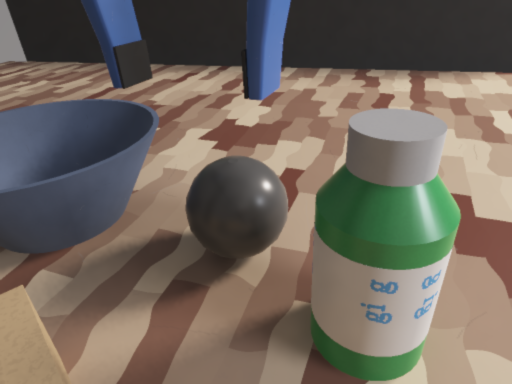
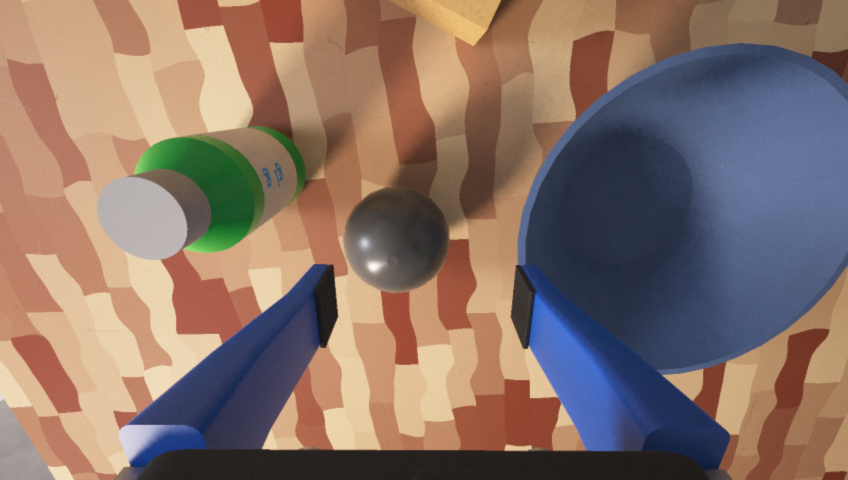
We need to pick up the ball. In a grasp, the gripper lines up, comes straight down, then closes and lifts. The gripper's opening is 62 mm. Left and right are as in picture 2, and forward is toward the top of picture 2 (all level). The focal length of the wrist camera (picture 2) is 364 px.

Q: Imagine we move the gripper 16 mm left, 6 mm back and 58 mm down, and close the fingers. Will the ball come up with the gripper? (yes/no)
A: yes
